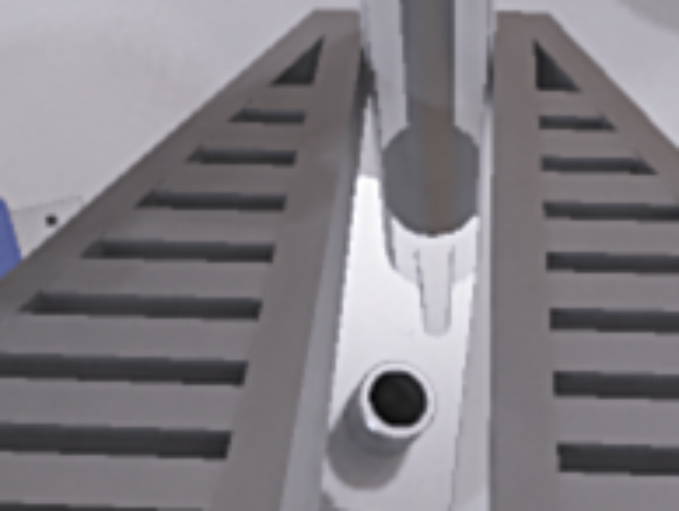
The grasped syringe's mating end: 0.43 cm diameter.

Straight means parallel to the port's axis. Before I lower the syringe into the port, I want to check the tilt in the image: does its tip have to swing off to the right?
No
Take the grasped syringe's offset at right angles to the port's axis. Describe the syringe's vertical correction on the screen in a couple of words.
Move it down
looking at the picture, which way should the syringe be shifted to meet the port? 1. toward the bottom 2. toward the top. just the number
1
